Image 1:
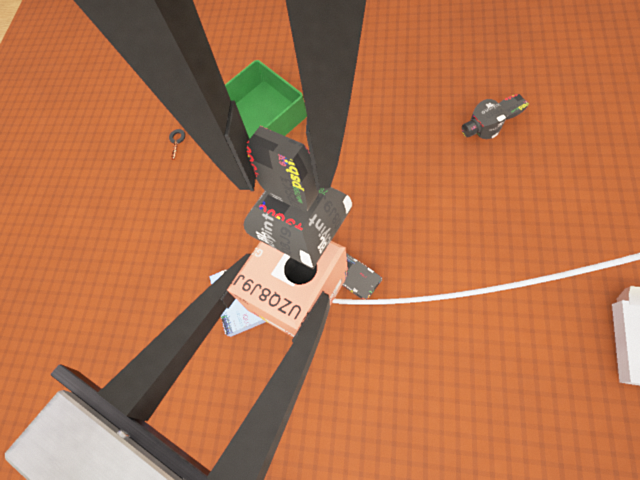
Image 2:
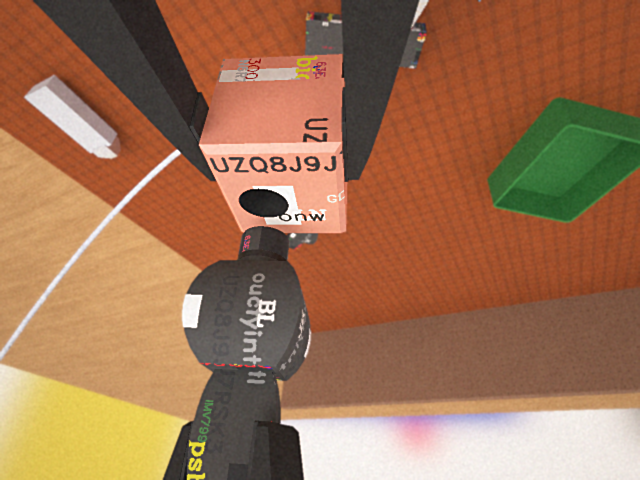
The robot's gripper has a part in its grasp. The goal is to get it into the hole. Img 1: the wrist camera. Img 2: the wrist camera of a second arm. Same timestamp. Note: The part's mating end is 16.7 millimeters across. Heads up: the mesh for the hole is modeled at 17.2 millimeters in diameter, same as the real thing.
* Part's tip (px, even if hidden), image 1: (307, 247)
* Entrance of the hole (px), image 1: (300, 268)
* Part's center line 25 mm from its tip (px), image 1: (300, 222)
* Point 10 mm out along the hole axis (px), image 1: (297, 260)
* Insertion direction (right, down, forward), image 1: [0.10, 0.43, 0.90]
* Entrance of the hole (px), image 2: (263, 203)
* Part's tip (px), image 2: (265, 238)
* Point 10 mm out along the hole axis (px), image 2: (260, 228)
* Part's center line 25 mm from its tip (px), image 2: (255, 305)
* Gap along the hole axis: 8.4 mm
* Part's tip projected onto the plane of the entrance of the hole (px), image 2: (268, 218)
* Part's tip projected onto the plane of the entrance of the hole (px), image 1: (309, 253)
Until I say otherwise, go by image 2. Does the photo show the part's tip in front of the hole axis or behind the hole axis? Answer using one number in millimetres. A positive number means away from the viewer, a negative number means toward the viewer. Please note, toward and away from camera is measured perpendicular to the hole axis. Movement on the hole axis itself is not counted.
8.6
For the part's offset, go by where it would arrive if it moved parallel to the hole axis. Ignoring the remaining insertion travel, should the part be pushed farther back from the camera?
No.
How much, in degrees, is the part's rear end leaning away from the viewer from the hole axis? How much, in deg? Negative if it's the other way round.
0
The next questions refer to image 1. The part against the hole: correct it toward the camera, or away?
toward the camera
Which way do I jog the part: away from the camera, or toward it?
toward
